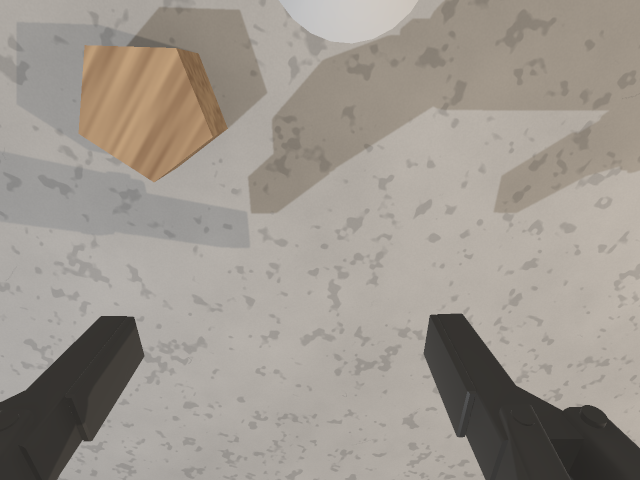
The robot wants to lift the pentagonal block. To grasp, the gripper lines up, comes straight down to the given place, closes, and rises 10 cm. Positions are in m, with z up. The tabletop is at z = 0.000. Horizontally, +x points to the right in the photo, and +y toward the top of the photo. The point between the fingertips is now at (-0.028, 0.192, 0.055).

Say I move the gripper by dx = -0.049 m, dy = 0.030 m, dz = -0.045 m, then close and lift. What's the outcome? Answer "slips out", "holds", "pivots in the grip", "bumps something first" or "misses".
misses

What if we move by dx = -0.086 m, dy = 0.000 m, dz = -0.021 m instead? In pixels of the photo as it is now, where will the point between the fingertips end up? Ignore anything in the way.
(58, 300)

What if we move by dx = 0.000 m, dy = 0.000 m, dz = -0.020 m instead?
(288, 299)
